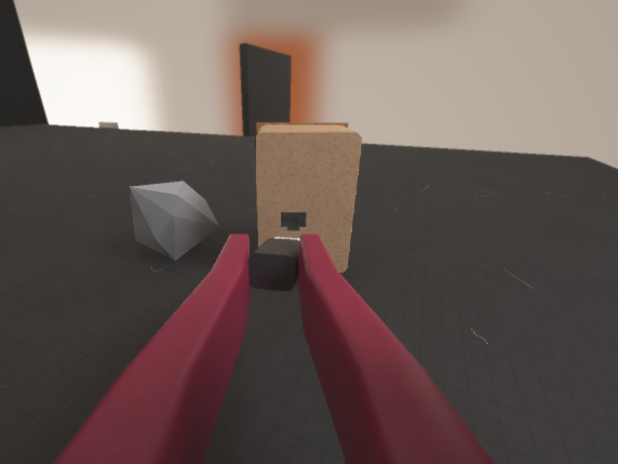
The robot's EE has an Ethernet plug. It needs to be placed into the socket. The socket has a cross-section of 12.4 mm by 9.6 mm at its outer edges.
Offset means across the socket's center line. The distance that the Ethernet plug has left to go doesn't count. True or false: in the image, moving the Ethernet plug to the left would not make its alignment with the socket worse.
False
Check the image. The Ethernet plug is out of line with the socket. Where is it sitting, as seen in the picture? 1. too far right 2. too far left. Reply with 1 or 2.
2
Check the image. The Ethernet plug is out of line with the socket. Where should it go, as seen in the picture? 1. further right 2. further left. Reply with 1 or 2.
1
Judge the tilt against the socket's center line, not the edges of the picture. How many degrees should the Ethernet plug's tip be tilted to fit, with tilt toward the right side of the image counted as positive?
-9°
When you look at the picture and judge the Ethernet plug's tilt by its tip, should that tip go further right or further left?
The tip should go further left.
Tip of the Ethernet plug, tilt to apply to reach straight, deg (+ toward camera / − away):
15°
